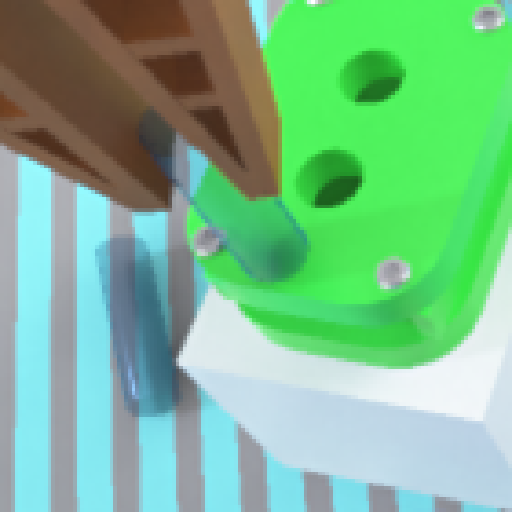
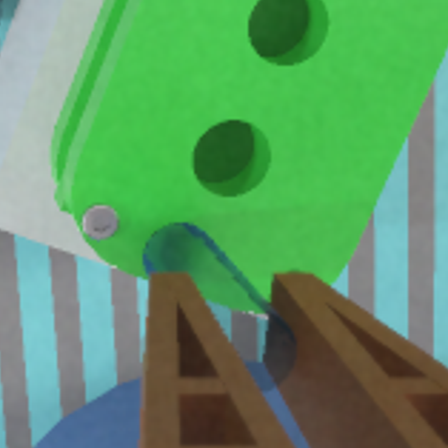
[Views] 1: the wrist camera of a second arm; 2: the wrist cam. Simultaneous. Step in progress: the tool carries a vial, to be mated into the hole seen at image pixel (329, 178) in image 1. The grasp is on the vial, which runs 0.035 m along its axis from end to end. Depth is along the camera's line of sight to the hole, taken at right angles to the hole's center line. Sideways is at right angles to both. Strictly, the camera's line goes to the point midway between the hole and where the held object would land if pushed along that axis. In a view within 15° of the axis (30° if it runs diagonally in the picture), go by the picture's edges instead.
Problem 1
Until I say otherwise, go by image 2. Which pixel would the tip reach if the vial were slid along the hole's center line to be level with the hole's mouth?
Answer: (174, 251)
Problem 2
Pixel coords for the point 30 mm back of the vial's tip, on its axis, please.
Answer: (239, 337)
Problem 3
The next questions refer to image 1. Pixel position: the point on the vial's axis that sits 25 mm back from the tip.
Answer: (208, 164)
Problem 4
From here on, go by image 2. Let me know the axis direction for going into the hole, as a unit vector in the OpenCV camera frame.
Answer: [0.00, -0.26, 0.97]
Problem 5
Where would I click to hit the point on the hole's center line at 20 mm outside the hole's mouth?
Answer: (277, 197)
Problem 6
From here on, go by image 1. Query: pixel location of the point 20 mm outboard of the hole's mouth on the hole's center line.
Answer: (282, 103)
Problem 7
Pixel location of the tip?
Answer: (277, 255)
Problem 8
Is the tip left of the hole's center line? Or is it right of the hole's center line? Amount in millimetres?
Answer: left, 12 mm
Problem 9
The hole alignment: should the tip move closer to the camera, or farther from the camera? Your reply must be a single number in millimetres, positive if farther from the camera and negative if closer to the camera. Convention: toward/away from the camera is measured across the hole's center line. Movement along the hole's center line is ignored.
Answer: 7
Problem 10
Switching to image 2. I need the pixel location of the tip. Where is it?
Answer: (177, 255)
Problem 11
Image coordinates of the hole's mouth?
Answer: (231, 158)
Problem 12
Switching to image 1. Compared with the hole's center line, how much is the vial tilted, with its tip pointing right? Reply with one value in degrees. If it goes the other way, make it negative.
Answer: 0
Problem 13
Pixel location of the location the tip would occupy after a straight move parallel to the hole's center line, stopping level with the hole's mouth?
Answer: (281, 260)
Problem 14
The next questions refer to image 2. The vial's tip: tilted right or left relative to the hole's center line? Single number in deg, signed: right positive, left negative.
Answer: 0
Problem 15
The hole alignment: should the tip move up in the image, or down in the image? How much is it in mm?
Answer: up, 12 mm
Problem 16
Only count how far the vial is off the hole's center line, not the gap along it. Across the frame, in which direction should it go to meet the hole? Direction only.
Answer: right
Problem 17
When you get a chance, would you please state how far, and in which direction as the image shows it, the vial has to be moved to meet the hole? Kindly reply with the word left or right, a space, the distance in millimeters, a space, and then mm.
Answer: right 7 mm
